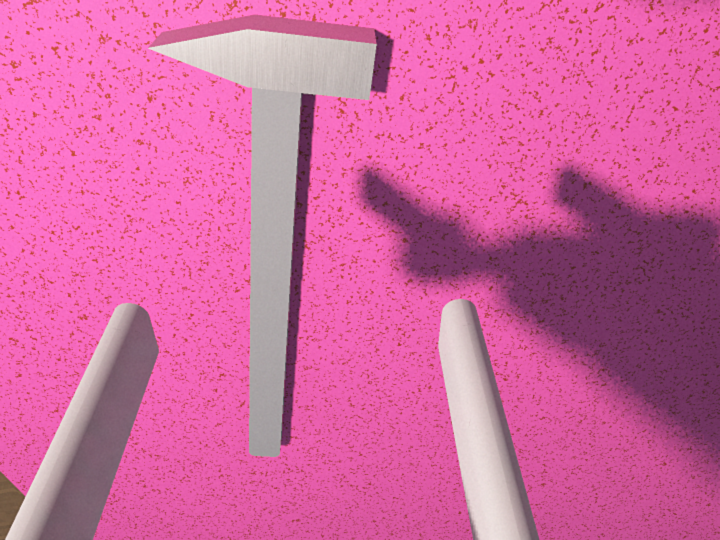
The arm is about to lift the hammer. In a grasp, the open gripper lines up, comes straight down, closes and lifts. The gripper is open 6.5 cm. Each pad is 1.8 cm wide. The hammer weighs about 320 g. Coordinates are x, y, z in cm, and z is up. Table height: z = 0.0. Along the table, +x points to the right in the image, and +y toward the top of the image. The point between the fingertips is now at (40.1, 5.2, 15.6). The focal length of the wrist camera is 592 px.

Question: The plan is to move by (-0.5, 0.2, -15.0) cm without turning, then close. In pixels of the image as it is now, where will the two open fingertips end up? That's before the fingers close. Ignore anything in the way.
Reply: (231, 88) and (383, 87)

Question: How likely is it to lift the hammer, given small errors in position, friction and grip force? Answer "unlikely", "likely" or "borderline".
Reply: likely

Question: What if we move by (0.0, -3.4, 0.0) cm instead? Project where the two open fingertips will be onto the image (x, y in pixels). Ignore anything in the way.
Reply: (181, 427) and (429, 423)

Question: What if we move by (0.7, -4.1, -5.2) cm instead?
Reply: (241, 315) and (431, 313)
